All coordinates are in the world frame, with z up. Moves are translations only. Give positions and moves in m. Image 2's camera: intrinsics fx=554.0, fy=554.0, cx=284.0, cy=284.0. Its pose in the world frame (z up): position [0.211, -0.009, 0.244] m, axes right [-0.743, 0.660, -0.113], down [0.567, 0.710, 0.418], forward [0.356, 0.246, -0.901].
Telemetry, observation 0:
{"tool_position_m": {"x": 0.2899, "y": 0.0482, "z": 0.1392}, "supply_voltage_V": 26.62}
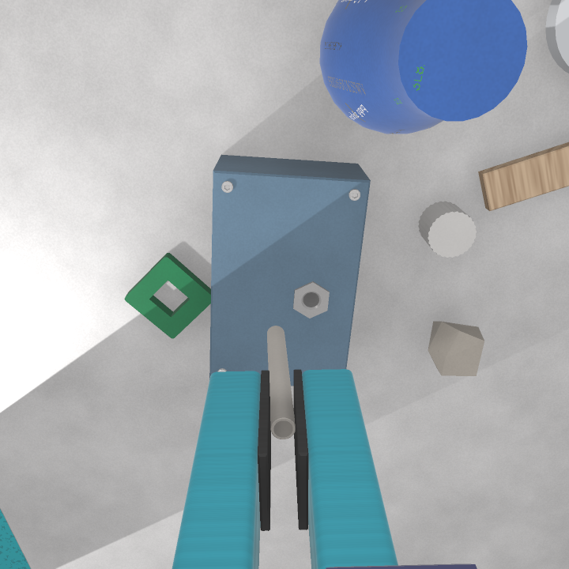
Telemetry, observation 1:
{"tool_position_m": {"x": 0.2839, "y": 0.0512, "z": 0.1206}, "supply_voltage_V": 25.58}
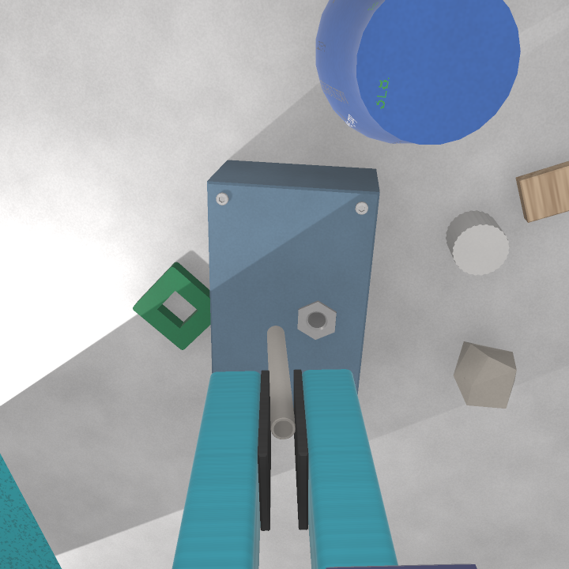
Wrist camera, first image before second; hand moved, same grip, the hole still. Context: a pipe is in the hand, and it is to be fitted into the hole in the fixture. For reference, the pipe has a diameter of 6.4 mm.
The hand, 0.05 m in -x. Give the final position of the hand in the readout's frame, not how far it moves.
{"x": 0.2339, "y": 0.0512, "z": 0.1206}
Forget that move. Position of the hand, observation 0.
{"x": 0.2899, "y": 0.0482, "z": 0.1392}
